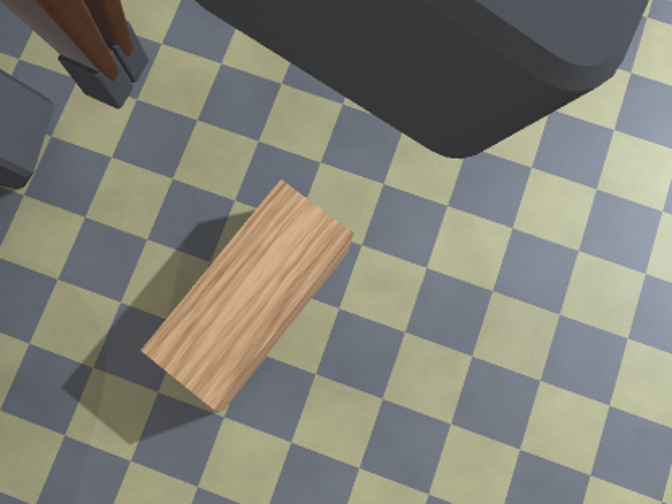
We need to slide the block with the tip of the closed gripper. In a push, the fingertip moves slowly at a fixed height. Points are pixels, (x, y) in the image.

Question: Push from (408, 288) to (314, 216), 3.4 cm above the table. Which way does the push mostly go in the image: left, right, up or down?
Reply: left

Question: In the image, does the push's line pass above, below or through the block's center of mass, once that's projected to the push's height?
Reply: Above it

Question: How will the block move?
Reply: It slides, and turns counterclockwise by about 20° (seen from above).
